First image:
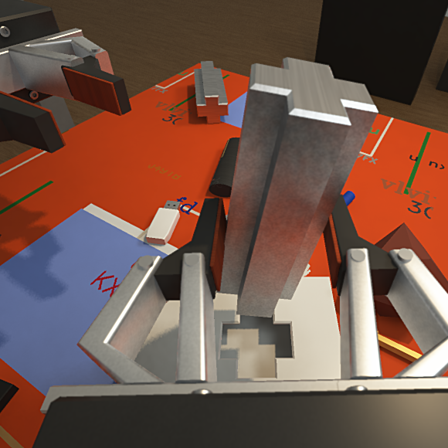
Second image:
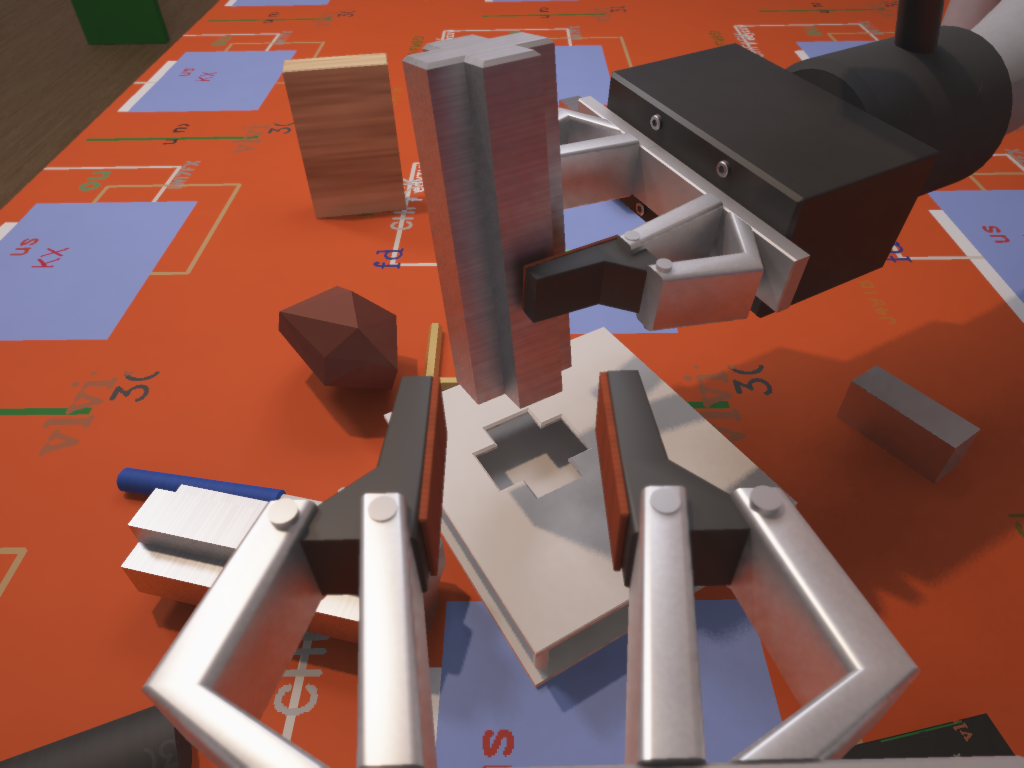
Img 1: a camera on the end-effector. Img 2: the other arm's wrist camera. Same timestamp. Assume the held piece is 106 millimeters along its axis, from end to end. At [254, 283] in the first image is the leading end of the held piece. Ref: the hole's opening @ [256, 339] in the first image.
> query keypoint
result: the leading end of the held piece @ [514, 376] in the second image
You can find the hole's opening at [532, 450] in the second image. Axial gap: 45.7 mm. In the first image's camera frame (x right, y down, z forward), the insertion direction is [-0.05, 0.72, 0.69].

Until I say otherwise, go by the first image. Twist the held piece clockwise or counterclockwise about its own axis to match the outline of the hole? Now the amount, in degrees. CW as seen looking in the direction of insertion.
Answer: Counterclockwise, 1°
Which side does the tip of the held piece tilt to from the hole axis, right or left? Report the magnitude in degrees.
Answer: Left, 9°
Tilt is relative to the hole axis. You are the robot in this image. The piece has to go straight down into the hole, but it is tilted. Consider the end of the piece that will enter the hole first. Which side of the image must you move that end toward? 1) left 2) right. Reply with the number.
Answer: 2
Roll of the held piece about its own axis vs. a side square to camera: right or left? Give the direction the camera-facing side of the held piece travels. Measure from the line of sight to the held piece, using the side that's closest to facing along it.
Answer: Right
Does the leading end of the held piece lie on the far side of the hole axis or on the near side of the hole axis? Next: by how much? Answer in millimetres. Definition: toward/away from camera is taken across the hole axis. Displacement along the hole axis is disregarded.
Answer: Far side, 9 mm
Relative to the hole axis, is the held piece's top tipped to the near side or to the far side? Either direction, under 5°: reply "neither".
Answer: neither
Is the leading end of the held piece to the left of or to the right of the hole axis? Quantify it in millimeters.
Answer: Left, 2 mm
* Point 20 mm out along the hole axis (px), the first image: [257, 323]
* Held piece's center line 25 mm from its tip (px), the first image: [263, 252]
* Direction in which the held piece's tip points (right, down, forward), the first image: [-0.20, 0.71, 0.67]
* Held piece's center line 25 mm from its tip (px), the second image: [507, 314]
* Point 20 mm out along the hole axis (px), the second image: [532, 415]
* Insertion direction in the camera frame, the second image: [0.02, 0.73, 0.68]
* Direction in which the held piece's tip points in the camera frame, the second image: [0.09, 0.81, 0.58]
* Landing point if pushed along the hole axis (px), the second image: [516, 462]
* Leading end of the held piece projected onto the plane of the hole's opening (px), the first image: [253, 325]
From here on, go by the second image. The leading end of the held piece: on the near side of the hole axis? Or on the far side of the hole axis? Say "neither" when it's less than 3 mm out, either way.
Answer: Near side
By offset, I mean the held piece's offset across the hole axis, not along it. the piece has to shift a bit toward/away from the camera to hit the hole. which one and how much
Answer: away, 6 mm
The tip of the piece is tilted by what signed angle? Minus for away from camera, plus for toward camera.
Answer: +7°
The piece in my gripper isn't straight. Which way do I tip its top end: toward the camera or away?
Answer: Toward the camera.
